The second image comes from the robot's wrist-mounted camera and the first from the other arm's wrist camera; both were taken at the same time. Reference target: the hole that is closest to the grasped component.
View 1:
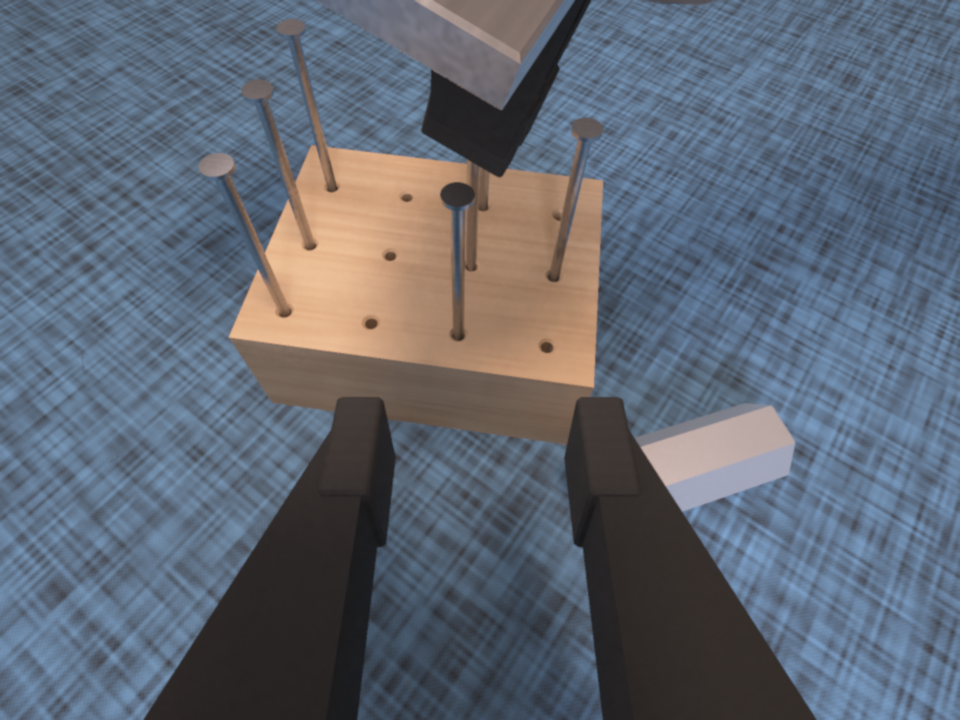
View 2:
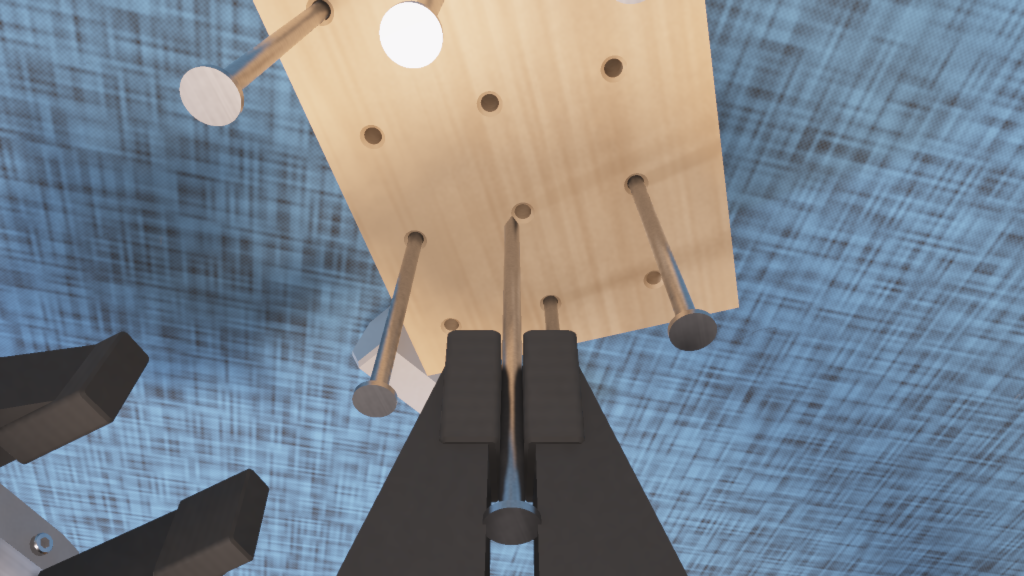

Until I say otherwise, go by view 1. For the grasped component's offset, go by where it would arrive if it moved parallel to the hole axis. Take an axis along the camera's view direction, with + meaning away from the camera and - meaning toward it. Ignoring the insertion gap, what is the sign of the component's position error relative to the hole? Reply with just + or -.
-
